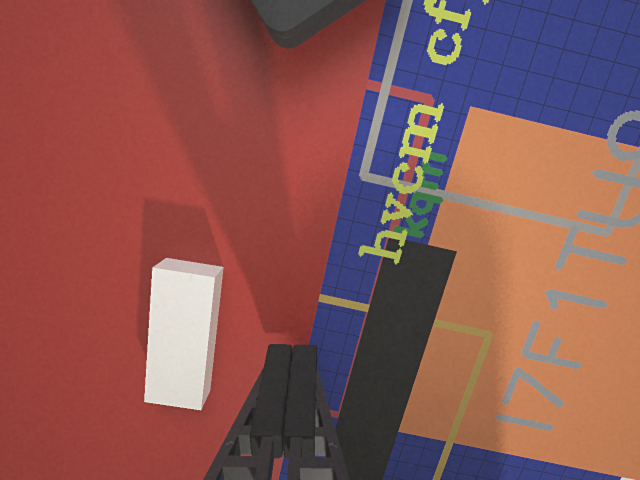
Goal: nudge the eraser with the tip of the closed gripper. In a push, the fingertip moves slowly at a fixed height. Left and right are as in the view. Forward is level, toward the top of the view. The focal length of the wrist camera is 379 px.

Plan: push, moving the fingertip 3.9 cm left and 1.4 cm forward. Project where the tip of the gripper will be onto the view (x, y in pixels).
(179, 317)

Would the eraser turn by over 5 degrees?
Yes

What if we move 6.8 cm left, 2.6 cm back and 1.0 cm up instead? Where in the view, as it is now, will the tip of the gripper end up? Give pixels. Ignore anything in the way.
(95, 435)

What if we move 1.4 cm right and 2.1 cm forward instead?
(333, 299)
